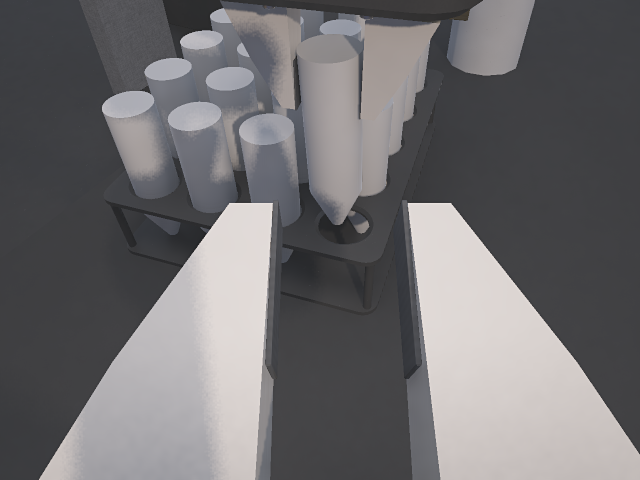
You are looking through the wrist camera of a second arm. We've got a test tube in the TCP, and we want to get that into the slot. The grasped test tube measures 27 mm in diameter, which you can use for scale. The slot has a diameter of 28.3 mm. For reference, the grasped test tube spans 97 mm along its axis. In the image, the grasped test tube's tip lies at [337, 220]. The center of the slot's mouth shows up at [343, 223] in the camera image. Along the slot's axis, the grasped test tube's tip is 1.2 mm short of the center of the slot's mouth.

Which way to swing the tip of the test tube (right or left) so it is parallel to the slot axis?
Left

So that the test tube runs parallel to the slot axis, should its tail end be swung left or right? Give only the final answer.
Right
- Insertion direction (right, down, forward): [0.03, 0.69, 0.73]
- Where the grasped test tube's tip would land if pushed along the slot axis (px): [337, 222]
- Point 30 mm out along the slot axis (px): [344, 181]
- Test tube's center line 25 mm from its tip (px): [335, 185]
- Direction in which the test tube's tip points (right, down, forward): [0.06, 0.69, 0.72]

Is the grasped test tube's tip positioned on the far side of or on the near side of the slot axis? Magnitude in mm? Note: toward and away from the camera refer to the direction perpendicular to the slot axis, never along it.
Far side, 0.9 mm

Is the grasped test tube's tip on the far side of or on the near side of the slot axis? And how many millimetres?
Far side, 0.9 mm

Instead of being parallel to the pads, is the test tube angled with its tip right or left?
Right
